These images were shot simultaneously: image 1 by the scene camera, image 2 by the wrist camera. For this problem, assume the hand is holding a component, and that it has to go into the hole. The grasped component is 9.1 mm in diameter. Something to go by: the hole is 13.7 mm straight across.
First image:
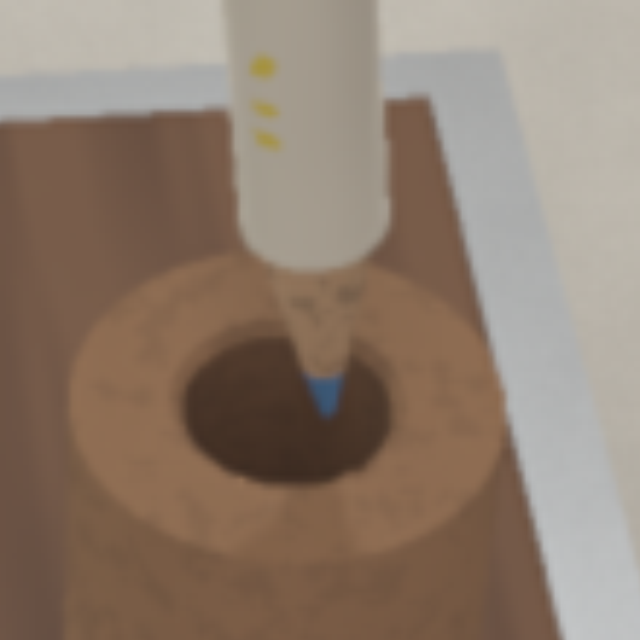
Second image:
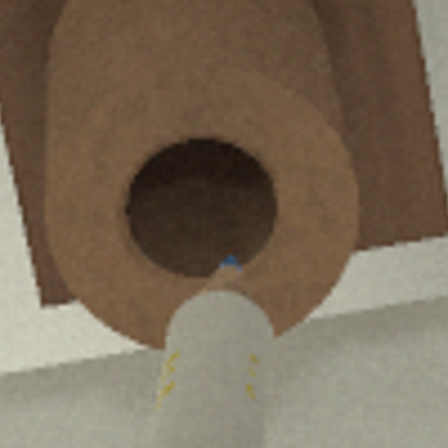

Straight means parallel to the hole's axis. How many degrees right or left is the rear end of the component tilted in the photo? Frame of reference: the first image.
6° left.
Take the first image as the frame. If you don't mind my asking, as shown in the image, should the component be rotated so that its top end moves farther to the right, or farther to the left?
Its top end should move 6° farther to the right.
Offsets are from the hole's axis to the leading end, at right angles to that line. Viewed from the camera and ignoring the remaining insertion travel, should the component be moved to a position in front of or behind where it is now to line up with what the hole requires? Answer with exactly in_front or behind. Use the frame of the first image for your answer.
behind
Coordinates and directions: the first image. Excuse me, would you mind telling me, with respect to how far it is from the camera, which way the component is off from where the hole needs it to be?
Too near the camera
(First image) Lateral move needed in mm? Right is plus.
-2.5 mm
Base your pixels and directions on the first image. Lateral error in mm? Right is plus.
2.5 mm
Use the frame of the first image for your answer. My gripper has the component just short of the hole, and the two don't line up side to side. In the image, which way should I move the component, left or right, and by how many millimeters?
Left, 2.5 mm
